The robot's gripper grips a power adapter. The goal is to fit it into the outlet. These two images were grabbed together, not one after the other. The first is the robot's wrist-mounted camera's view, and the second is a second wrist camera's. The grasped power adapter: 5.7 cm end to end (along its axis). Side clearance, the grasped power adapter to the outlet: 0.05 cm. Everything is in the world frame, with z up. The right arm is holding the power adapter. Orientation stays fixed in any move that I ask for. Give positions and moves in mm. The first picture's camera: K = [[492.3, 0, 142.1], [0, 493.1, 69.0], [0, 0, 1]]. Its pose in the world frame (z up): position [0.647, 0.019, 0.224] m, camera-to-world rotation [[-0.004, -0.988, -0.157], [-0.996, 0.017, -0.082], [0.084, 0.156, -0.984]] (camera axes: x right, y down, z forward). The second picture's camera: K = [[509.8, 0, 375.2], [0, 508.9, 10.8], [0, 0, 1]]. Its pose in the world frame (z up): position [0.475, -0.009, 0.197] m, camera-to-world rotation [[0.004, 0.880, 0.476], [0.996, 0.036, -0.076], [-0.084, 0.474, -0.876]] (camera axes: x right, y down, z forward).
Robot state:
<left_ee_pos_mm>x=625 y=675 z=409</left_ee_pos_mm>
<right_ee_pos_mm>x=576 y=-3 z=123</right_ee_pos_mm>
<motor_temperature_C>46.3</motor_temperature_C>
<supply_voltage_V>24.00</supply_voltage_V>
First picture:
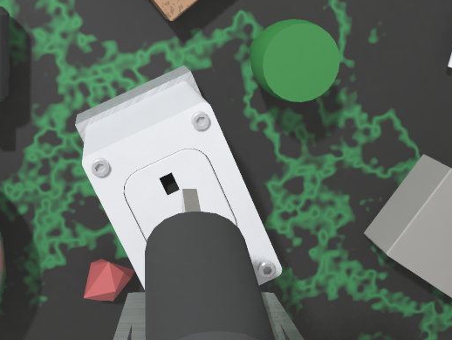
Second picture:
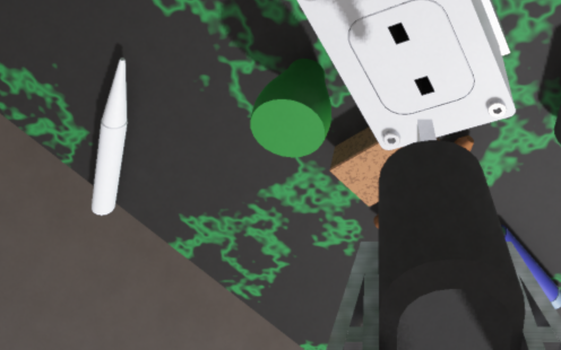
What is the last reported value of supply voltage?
24.00 V

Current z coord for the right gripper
123

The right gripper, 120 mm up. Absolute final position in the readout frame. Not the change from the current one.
x=576 y=-3 z=243
